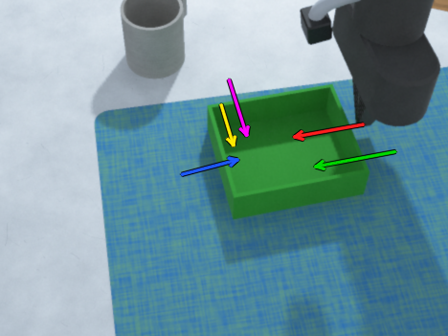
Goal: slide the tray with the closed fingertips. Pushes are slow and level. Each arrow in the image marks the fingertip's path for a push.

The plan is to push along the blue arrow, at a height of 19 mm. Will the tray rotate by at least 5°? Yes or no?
No
